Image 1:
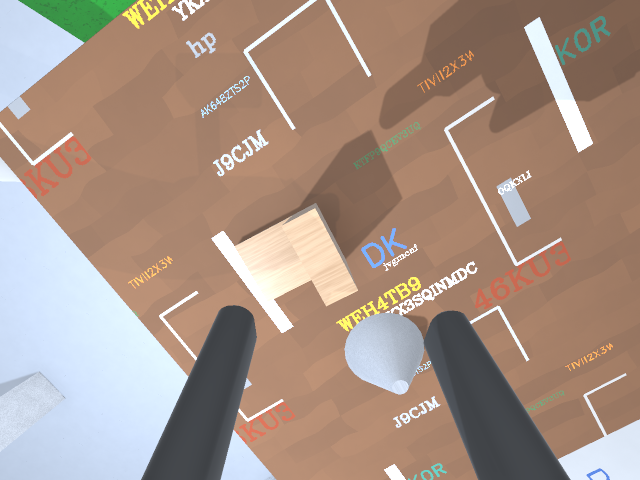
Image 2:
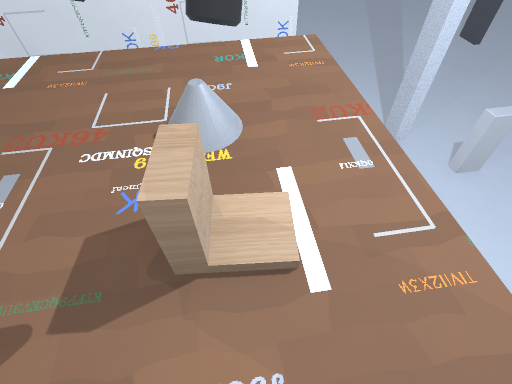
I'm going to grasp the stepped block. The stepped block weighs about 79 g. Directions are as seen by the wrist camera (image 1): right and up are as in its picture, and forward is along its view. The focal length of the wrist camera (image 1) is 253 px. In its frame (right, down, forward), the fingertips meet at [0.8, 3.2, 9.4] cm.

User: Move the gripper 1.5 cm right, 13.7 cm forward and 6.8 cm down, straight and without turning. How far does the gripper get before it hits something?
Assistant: About 12.8 cm

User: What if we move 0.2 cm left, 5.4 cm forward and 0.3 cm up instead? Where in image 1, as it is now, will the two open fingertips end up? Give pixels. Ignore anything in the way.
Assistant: [275, 288] and [383, 291]

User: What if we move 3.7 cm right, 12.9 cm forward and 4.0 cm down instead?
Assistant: [335, 321] and [406, 323]

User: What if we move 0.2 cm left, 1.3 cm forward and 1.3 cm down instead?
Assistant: [258, 344] and [407, 348]

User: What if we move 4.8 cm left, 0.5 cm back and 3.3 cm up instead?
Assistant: [115, 234] and [296, 239]
